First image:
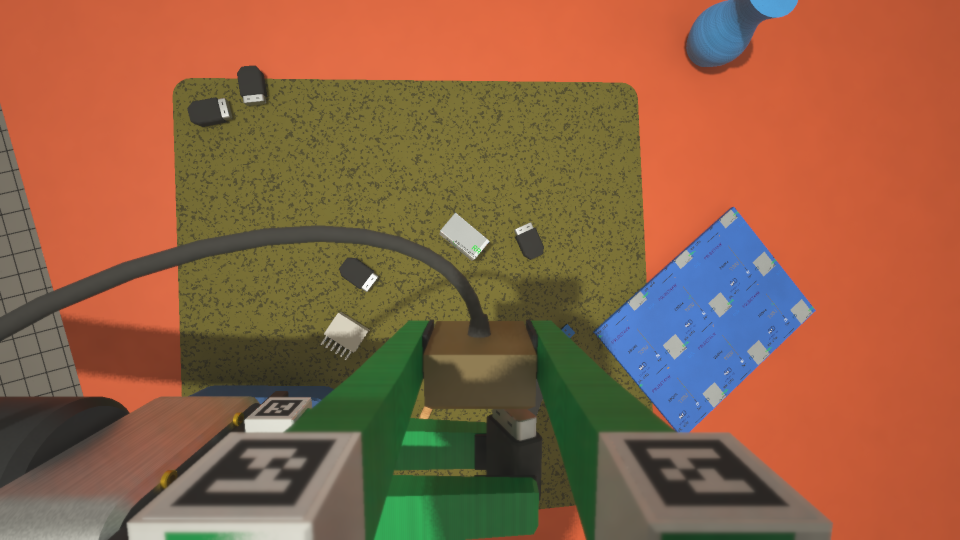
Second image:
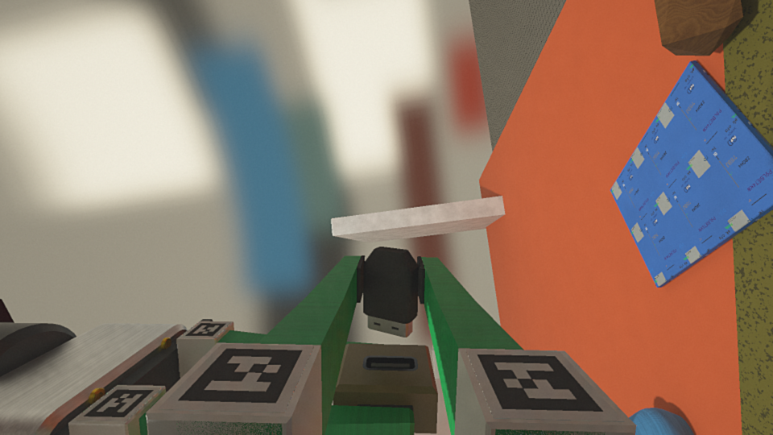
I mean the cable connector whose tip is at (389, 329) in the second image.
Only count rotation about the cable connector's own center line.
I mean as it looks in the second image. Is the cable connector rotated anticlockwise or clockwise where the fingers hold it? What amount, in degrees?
Clockwise, 25 degrees
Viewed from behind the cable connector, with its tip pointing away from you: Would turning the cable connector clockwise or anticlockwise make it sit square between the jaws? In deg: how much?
Anticlockwise, 25 degrees
